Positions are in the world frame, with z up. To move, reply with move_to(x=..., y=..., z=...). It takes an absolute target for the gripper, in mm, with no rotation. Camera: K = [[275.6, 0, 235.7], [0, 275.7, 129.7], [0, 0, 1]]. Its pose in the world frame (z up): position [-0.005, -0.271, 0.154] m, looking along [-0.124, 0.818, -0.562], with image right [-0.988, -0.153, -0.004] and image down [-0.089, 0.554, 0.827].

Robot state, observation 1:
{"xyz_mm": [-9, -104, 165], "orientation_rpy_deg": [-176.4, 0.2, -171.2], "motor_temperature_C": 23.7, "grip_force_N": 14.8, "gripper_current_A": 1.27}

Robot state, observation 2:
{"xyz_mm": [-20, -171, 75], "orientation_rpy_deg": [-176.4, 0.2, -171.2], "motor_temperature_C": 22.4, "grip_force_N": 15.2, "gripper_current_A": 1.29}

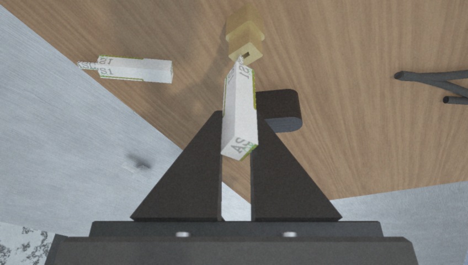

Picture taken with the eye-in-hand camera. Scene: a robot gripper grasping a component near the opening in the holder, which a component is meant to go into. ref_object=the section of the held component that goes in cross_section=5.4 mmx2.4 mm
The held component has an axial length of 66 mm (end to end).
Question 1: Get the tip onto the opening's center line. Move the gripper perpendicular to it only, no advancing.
move_to(x=-23, y=-173, z=75)
